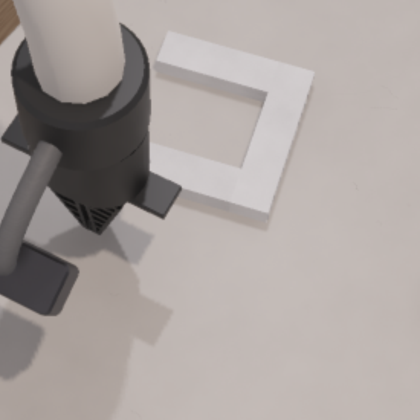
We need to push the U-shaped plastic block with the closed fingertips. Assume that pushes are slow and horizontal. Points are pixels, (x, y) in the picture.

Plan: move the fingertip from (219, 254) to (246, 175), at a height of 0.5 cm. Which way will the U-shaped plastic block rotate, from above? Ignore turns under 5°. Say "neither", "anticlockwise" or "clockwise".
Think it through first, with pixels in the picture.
In the picture, it goes mostly up.
The center of mass is at (228, 127).
The push's line passes right of the center of mass.
Pushing up, right of the center of mass, turns it counterclockwise.
Answer: anticlockwise
